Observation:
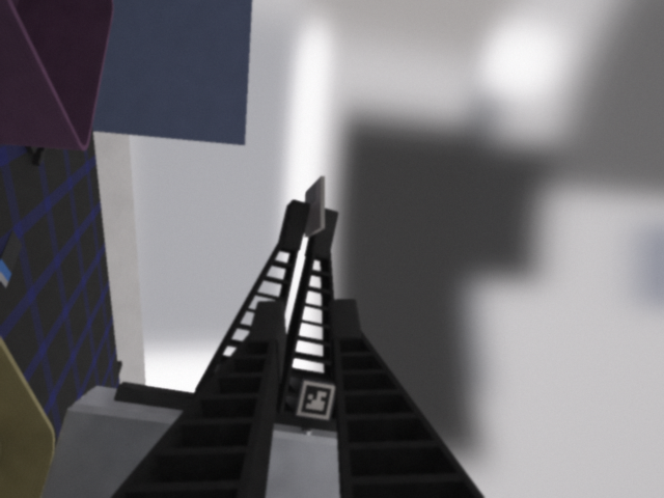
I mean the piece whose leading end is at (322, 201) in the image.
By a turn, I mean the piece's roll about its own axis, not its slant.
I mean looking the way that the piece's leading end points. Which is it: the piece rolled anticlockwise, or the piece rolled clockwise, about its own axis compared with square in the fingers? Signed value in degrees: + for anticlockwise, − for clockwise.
-12.2

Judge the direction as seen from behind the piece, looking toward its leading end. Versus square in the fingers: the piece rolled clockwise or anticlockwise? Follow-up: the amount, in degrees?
12.2 deg clockwise

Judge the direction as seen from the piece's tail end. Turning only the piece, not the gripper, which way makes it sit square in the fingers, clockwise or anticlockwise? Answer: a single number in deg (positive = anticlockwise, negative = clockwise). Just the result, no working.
12.2
